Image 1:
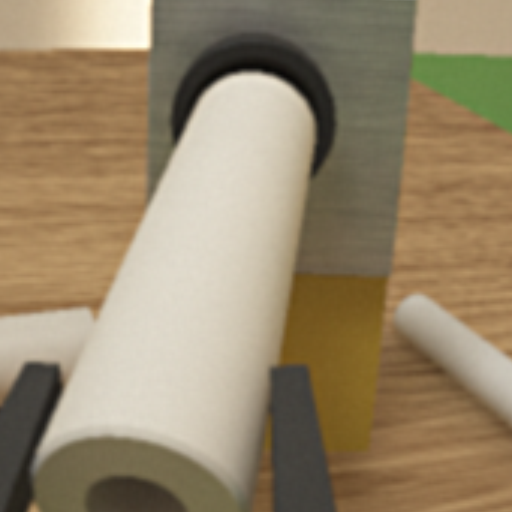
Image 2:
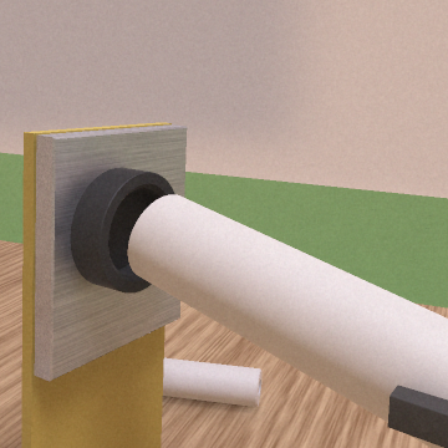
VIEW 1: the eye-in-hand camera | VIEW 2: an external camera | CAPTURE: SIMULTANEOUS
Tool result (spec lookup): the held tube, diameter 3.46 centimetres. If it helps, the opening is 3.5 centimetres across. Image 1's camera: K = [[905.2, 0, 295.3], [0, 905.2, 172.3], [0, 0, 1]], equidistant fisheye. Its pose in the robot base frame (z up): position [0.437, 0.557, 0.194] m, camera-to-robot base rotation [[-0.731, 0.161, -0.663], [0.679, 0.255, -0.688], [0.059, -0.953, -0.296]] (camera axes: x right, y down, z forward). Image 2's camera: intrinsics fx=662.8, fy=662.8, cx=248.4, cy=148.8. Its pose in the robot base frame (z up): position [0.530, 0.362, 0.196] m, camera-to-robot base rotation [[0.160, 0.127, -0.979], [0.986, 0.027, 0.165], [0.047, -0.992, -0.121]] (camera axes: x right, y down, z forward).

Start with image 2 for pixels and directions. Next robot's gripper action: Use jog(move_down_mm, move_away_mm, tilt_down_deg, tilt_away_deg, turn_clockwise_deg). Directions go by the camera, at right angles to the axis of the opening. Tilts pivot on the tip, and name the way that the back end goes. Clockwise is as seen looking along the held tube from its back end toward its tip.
jog(0.0, 0.0, -12, 3, 0)
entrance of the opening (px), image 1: (253, 122)
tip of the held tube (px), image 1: (253, 131)
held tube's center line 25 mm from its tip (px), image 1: (240, 171)
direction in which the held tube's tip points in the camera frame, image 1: [0.09, -0.45, 0.89]
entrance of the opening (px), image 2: (142, 232)
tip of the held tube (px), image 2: (162, 236)
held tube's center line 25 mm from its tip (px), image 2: (209, 261)
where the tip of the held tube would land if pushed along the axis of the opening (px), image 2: (142, 232)
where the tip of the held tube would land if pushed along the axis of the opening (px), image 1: (253, 122)
